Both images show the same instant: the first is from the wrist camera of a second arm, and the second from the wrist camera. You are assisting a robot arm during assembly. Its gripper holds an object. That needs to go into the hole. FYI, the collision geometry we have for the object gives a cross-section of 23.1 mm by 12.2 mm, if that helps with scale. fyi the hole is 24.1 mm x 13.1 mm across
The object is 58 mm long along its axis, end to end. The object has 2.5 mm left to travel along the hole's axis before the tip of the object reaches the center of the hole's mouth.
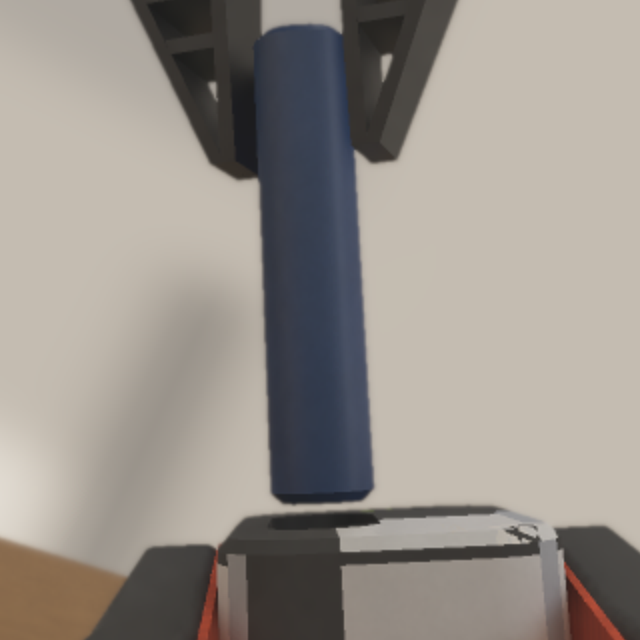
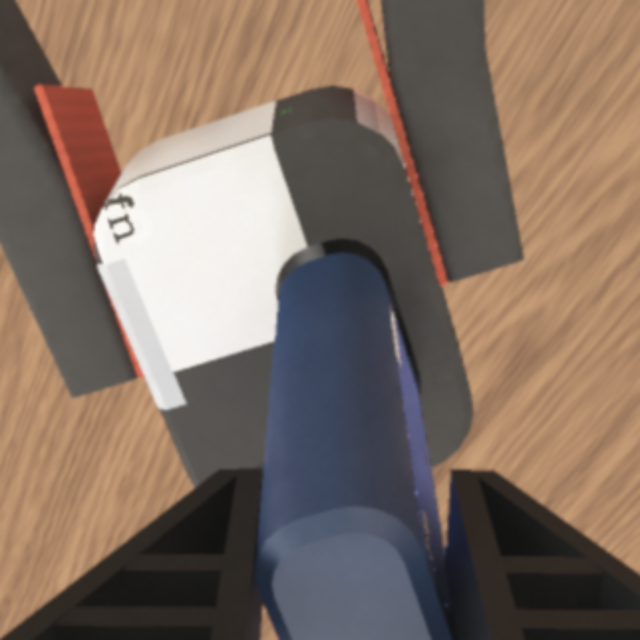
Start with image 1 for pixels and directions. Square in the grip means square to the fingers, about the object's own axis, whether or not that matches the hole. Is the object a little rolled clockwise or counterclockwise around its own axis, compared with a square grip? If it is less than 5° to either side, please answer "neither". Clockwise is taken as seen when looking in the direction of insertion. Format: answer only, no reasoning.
Counterclockwise
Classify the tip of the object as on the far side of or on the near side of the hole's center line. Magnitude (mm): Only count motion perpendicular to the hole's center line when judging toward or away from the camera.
0 mm
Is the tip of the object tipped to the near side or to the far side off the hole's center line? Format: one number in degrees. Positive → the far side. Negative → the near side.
0
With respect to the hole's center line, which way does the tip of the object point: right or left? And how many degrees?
0°
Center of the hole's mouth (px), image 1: [322, 520]
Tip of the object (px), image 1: [321, 499]
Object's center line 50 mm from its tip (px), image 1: [303, 109]
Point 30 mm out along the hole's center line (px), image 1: [311, 277]
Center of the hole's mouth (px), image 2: [349, 339]
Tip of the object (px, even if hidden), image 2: [349, 346]
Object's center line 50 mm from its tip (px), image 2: [363, 593]
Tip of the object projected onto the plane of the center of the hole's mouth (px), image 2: [349, 338]
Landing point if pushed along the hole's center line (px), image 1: [322, 520]
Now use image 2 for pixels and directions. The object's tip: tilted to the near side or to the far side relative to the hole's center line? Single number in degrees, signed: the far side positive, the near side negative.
0
